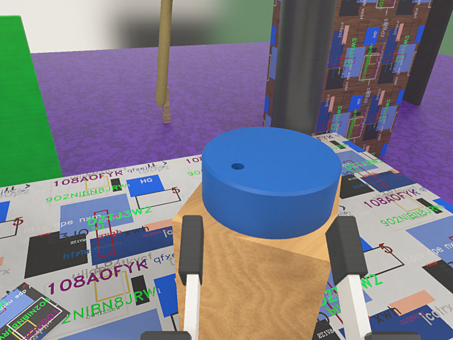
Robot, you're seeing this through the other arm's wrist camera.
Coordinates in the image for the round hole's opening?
[237, 166]
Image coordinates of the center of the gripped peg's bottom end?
[160, 106]
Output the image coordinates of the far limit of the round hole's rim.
[237, 163]
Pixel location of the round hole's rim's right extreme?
[244, 166]
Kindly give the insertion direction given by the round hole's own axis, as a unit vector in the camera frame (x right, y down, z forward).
[-0.03, 0.86, 0.52]
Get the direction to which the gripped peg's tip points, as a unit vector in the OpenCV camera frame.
[-0.12, 0.95, 0.29]
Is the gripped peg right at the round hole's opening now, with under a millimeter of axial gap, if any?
No
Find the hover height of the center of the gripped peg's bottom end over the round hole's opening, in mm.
29.1
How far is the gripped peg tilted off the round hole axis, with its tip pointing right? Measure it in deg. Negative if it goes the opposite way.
-6
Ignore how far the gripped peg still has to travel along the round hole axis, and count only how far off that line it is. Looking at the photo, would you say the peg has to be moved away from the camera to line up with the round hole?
No
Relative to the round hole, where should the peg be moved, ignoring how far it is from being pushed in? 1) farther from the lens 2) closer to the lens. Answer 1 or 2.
2
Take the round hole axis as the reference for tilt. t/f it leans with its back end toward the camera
false
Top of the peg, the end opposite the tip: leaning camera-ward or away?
Away
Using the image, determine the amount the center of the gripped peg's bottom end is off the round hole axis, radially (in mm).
41.1
